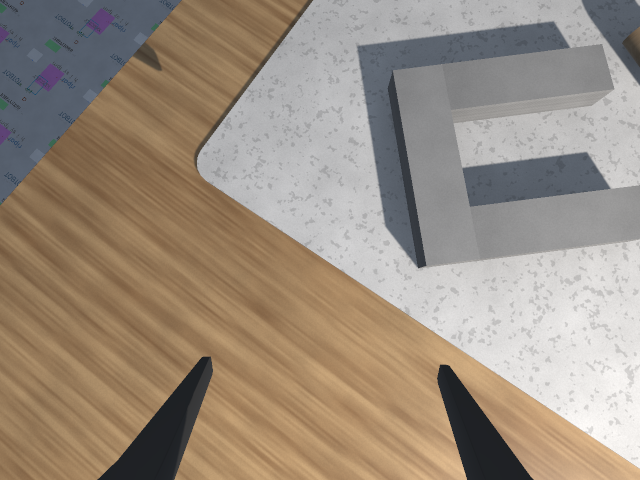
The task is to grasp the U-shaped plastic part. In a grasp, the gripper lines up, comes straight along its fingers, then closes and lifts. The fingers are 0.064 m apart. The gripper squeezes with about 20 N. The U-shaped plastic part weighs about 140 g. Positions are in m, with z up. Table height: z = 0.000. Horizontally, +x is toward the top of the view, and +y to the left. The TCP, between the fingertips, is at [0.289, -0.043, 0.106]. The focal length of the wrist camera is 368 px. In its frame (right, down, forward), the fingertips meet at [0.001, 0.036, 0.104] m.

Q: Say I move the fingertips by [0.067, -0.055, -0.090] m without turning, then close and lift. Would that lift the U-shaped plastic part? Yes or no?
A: No

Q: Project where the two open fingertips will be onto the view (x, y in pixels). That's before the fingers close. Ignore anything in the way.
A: [367, 208] and [484, 211]

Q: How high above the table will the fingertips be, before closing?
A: 0.016 m

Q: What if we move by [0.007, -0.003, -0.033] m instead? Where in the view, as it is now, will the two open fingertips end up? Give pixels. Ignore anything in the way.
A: [247, 328] and [418, 334]

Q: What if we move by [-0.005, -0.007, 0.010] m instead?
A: [225, 392] and [479, 401]

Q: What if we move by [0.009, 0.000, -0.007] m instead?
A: [220, 330] and [430, 337]

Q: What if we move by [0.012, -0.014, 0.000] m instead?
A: [262, 320] and [485, 327]

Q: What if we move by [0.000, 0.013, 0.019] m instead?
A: [134, 377] and [408, 387]

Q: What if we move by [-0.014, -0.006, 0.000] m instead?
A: [231, 416] and [463, 425]

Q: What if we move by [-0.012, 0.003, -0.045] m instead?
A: [237, 375] and [398, 380]

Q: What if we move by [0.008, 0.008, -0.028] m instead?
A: [216, 327] and [392, 333]
